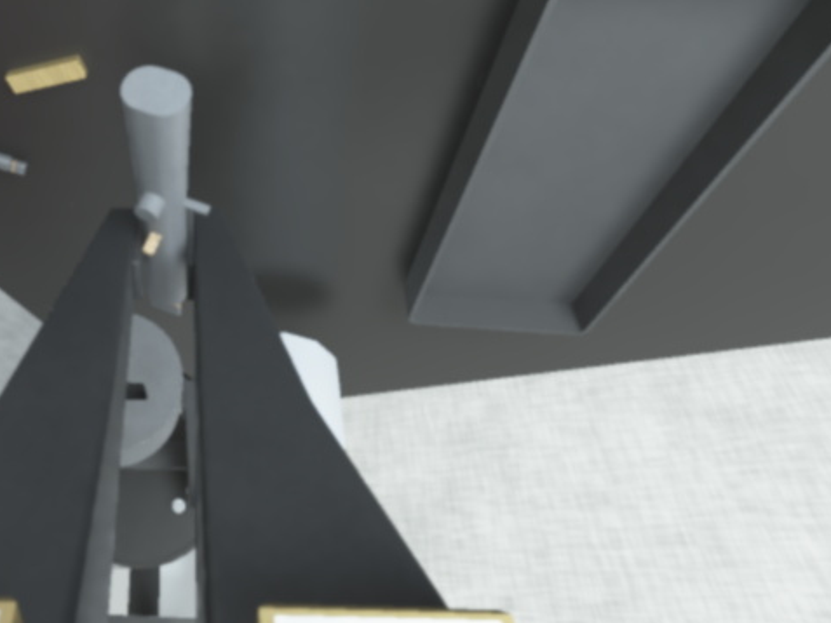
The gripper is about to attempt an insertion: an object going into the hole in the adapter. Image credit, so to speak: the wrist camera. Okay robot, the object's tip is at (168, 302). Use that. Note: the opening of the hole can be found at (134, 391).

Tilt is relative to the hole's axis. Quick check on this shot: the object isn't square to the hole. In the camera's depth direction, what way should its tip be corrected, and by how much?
Toward the camera, 2.6°

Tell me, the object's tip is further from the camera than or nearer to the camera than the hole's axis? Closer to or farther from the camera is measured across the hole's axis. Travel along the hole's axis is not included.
Further

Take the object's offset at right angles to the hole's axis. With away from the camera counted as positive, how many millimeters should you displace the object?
-4 mm

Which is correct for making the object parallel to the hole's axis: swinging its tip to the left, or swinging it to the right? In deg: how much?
Left, 2.1°

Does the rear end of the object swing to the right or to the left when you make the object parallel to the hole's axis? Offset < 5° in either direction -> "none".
none

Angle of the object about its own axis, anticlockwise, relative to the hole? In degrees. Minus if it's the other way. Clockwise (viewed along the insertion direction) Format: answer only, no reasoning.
-21.3

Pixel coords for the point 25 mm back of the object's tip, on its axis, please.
(165, 250)

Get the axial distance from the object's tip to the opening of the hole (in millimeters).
50 mm
